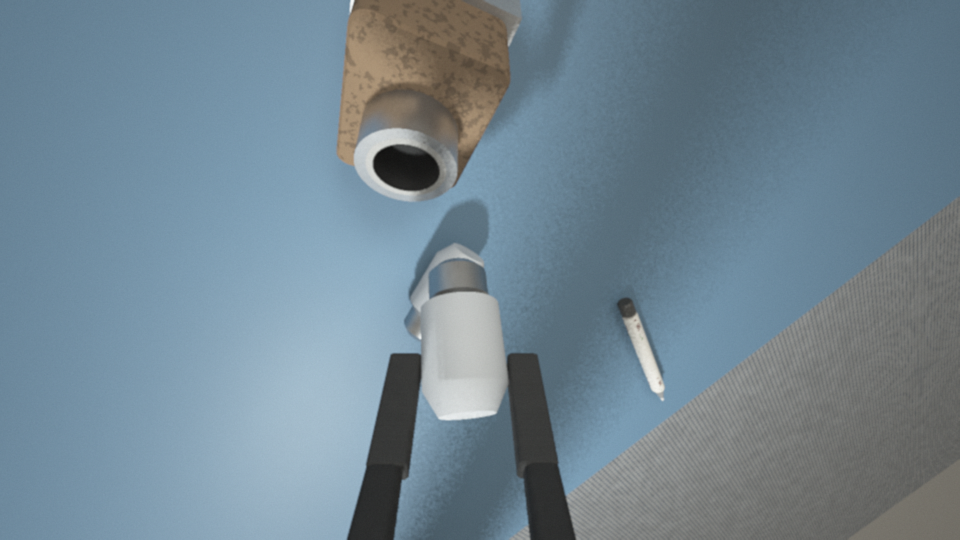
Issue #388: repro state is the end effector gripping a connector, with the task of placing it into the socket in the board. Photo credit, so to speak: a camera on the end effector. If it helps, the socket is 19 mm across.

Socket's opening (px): x=406, y=169
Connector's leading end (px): x=456, y=267
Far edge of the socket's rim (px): x=407, y=191
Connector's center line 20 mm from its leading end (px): x=461, y=327
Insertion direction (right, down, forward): [-0.01, -0.89, 0.46]
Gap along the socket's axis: 0.0192 m
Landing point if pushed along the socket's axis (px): x=457, y=218
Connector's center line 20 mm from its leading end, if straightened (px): x=455, y=327
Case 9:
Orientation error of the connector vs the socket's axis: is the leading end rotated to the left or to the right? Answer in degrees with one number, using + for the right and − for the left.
-5
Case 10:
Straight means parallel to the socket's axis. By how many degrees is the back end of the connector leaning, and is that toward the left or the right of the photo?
5°, toward the right.
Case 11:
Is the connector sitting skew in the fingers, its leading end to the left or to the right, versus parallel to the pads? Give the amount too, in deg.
Left, 5°
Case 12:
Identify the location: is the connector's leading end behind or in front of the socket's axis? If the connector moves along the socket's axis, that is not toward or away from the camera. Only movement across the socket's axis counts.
Behind
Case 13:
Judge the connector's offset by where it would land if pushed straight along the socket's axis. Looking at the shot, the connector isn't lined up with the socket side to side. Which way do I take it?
Left
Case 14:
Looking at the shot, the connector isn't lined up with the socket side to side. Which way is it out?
Right
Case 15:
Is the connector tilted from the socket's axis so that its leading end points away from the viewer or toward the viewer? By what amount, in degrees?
Away, 1°
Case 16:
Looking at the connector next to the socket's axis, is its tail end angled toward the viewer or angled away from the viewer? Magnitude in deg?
Toward, 1°
